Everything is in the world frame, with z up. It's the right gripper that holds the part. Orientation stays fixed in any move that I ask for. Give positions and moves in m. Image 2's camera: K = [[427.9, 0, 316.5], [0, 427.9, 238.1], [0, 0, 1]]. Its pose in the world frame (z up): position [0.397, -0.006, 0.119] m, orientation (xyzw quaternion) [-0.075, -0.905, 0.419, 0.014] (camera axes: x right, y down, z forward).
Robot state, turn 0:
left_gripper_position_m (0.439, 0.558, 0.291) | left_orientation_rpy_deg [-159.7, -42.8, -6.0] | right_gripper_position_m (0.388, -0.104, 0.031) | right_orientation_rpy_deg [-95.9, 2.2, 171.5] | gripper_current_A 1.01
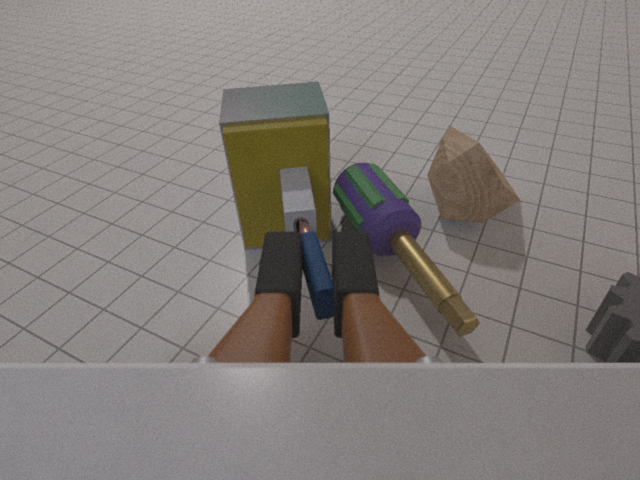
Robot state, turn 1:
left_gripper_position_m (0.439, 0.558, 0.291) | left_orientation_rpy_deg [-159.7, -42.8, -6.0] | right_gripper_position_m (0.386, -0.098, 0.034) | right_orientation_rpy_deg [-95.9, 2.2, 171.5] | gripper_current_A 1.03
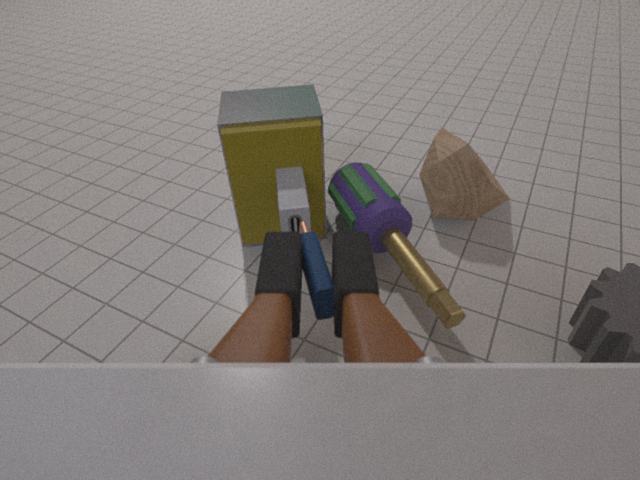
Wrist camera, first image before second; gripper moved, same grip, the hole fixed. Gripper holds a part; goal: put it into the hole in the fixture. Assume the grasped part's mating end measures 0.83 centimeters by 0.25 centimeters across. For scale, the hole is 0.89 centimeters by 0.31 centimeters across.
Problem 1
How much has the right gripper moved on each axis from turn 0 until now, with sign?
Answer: (-0.002, 0.006, 0.003)
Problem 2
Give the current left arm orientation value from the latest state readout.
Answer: [-159.7, -42.8, -6.0]
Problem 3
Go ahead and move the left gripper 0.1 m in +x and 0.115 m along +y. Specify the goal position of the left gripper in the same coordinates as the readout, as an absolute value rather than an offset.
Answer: (0.539, 0.673, 0.291)
